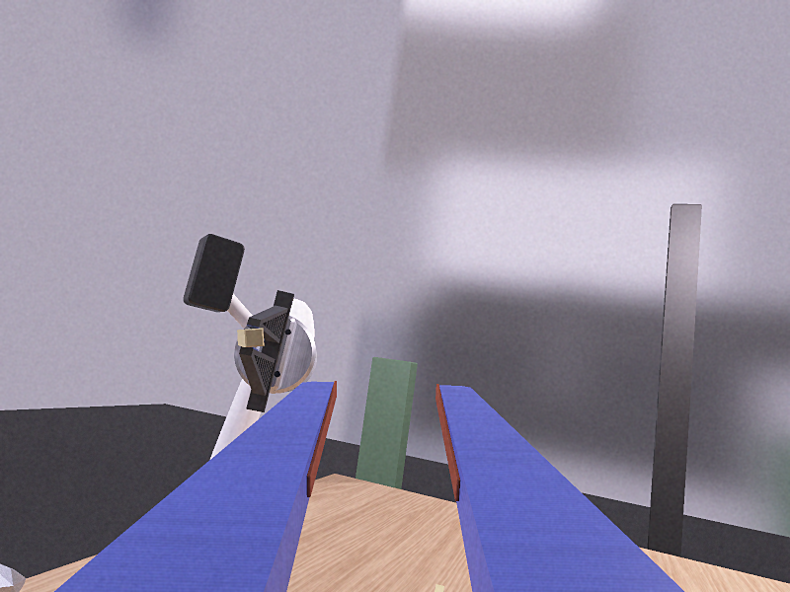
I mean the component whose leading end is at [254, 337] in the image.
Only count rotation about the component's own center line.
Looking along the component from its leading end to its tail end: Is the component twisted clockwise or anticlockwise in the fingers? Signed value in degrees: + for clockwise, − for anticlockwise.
-18
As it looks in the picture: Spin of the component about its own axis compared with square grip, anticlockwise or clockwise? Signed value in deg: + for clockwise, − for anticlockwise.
-18
